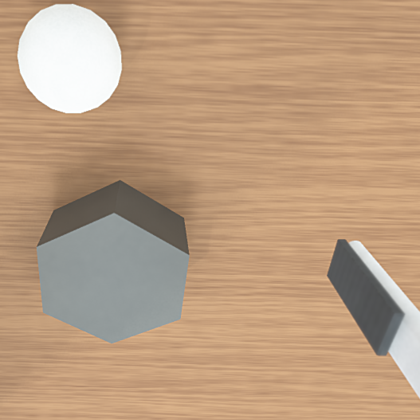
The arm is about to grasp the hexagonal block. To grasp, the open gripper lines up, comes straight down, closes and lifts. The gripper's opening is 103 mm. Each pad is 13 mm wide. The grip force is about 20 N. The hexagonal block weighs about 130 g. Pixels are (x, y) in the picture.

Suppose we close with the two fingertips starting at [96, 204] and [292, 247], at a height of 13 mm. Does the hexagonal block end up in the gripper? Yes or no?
No
